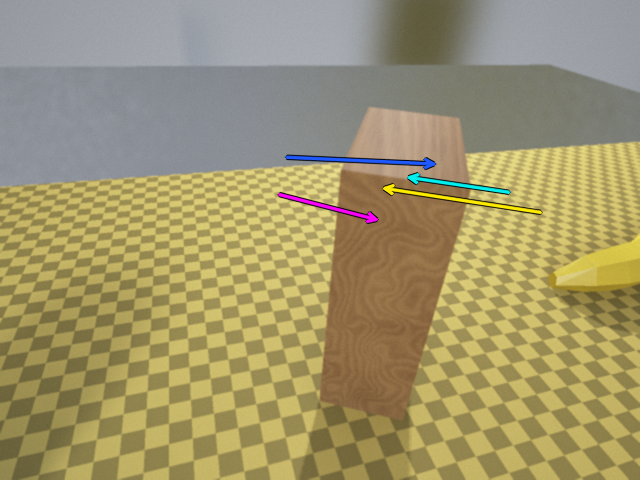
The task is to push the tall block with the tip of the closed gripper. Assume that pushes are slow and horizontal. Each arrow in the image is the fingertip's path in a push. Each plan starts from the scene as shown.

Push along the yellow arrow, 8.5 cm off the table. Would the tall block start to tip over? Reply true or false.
true

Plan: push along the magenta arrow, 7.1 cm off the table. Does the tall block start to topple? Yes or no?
Yes
